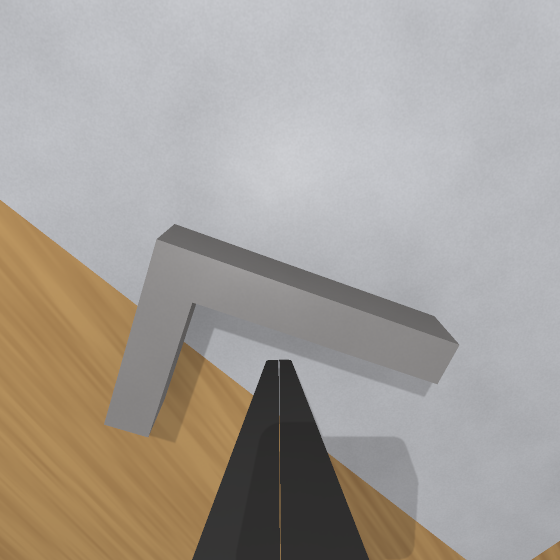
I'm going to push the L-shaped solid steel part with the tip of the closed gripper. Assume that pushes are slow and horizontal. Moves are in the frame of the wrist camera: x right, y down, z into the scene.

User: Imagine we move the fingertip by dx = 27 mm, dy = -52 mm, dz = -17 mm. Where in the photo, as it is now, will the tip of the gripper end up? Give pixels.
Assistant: (371, 201)

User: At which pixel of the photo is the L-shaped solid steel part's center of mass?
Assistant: (250, 319)

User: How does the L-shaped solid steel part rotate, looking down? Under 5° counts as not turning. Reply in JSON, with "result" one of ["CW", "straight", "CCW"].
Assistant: {"result": "CCW"}
